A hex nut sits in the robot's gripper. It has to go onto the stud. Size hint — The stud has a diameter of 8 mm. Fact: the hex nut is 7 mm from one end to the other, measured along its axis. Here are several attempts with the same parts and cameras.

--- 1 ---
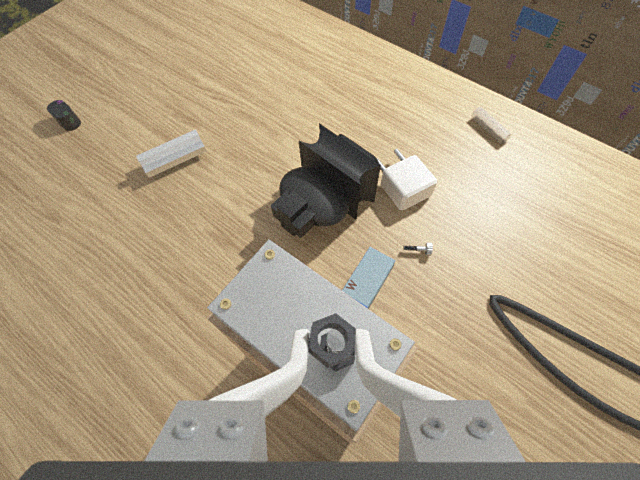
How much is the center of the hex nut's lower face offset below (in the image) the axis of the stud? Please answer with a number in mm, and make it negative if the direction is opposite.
3.4

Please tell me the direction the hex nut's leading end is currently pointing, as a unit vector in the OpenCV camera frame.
[-0.09, 0.44, 0.89]

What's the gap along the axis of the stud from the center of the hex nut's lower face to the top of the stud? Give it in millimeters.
Hard to tell when looking along the axis: roughly 8 to 22 mm. A look from the side would help.

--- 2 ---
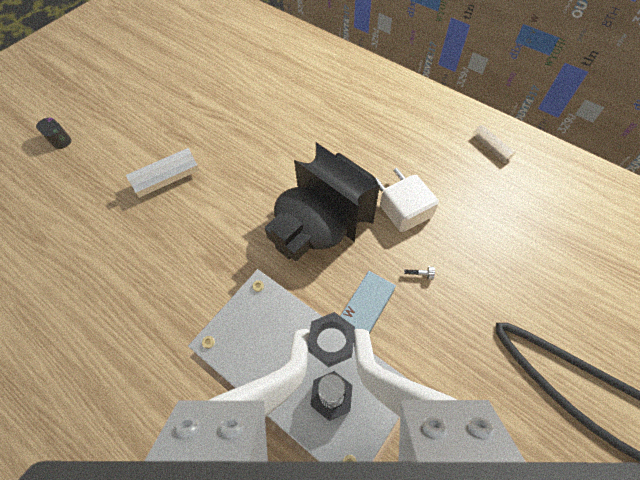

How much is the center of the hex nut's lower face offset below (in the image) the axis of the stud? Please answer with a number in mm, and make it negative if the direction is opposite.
-12.6

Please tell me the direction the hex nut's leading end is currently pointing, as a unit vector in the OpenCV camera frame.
[0.03, 0.48, 0.88]

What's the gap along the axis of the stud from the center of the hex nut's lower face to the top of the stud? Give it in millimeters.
Hard to tell when looking along the axis: roughly 0 to 13 mm. A look from the side would help.

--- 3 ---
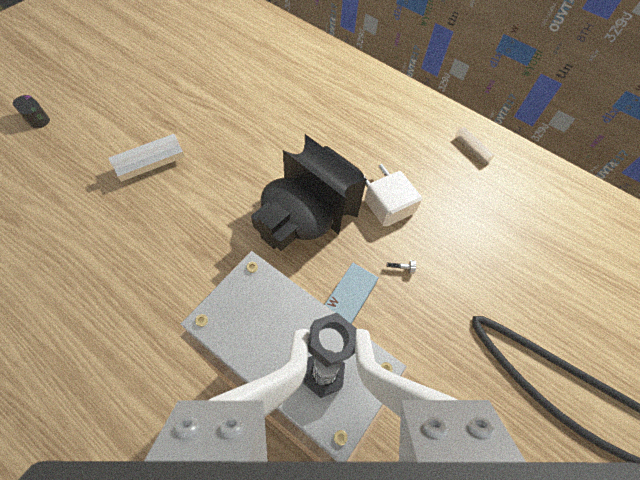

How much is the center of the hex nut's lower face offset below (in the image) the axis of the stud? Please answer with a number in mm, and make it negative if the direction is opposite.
-5.7

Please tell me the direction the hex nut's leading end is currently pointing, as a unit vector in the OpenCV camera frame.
[-0.19, 0.47, 0.86]

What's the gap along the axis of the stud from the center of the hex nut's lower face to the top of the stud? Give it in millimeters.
Hard to tell when looking along the axis: roughly 0 to 13 mm. A look from the side would help.

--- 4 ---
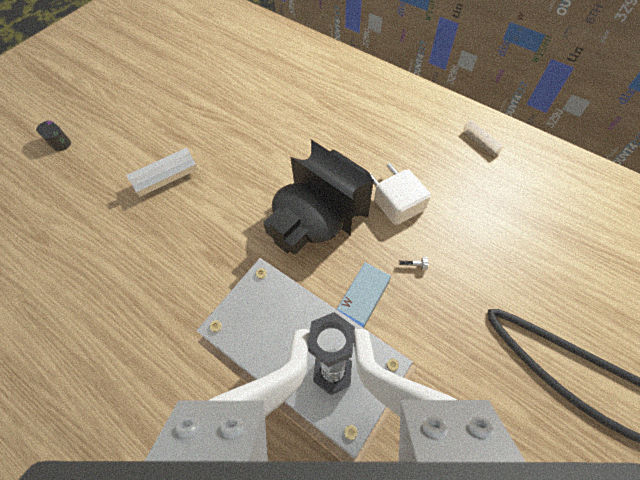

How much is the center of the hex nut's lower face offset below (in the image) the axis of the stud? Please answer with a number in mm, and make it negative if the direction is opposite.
-3.9

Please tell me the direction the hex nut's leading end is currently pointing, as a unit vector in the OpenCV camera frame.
[0.03, 0.48, 0.88]

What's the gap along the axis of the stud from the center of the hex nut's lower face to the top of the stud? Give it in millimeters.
Hard to tell when looking along the axis: roughly 5 to 19 mm. A look from the side would help.

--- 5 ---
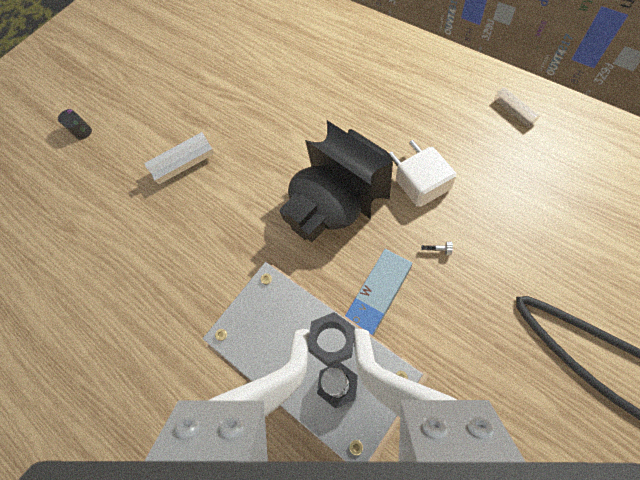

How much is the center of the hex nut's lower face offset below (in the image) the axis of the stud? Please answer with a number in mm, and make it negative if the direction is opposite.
-10.6

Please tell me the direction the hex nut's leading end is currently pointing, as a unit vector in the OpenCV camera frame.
[0.03, 0.48, 0.88]

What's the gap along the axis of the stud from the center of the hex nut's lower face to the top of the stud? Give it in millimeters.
Hard to tell when looking along the axis: roughly 3 to 16 mm. A look from the side would help.

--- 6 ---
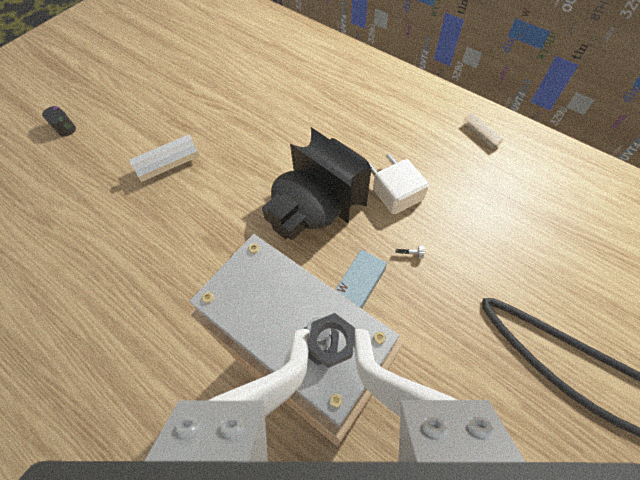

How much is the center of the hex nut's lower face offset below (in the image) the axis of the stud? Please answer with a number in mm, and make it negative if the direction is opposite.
5.9

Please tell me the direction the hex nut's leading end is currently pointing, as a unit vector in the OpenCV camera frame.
[0.00, 0.45, 0.89]

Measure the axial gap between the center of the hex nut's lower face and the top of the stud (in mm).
5.1

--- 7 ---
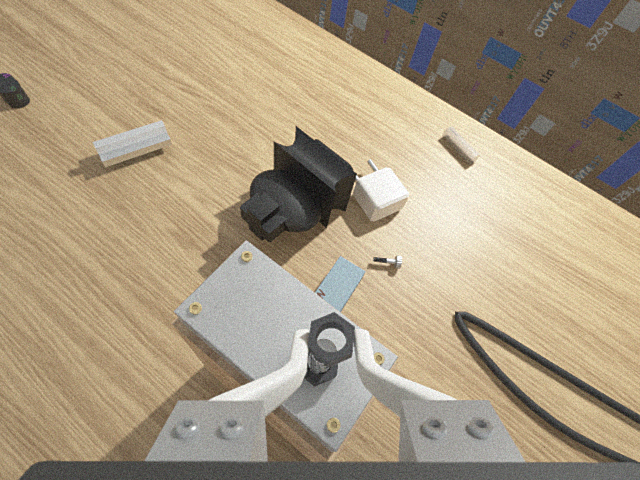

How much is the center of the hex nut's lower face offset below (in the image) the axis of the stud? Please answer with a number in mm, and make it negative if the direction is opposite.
-2.3

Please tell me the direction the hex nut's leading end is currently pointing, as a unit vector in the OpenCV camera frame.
[0.03, 0.48, 0.88]

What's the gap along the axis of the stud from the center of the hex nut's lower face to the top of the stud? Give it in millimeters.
Hard to tell when looking along the axis: roughly 0 to 13 mm. A look from the side would help.

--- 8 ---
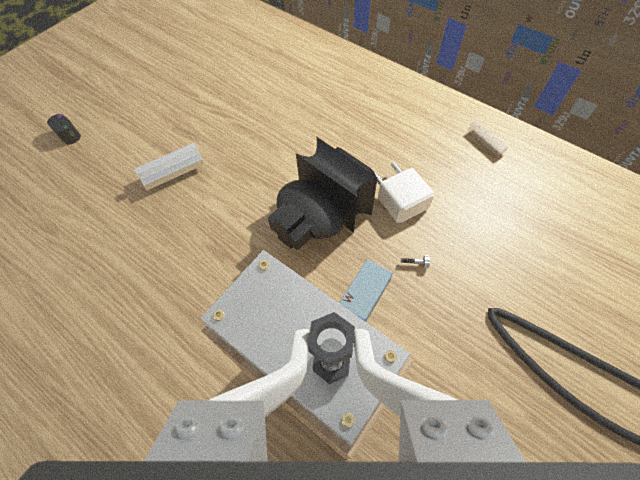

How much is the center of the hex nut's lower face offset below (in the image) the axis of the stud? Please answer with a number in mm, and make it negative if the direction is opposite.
0.0

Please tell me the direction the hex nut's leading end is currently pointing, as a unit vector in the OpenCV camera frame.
[0.03, 0.48, 0.88]

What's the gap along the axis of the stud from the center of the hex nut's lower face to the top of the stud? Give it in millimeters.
Hard to tell when looking along the axis: roughly 7 to 21 mm. A look from the side would help.
